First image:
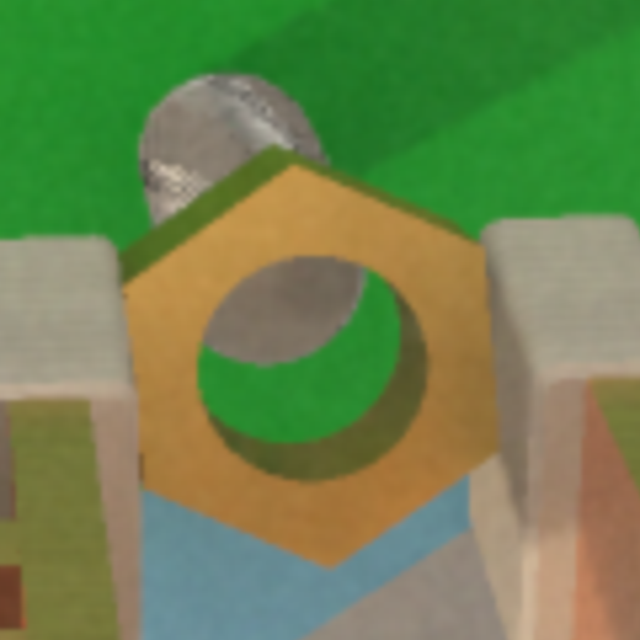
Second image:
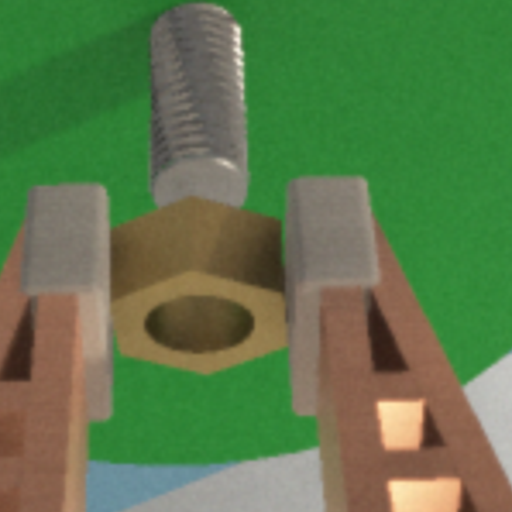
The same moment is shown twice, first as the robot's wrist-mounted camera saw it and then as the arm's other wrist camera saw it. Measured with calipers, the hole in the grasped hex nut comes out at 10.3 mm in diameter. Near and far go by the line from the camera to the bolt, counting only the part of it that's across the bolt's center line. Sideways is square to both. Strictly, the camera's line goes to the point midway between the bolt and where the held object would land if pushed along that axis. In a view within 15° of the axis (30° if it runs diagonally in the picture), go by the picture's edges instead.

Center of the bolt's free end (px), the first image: (267, 273)
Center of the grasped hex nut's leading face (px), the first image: (290, 336)
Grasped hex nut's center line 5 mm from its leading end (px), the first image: (303, 355)
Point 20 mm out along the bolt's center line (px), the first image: (314, 403)
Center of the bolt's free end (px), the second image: (199, 192)
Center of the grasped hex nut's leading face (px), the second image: (198, 249)
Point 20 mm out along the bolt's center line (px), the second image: (203, 350)
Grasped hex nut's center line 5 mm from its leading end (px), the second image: (199, 293)
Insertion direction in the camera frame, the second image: [0.01, -0.77, 0.64]
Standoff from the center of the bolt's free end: 8 mm
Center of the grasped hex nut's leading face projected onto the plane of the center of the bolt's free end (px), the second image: (197, 187)
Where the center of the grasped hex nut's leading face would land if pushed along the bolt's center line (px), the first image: (272, 286)
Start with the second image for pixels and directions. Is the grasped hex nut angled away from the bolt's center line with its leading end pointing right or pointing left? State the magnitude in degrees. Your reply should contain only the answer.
0.7 degrees right
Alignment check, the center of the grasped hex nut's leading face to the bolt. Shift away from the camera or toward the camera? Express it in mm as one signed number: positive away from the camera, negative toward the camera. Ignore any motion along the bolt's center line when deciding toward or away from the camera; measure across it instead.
1
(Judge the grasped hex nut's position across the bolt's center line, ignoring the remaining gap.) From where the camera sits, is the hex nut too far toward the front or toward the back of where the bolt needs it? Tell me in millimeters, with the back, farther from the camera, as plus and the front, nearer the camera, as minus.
-1 mm
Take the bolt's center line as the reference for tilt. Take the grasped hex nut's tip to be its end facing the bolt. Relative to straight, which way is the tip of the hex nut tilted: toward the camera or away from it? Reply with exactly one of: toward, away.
toward
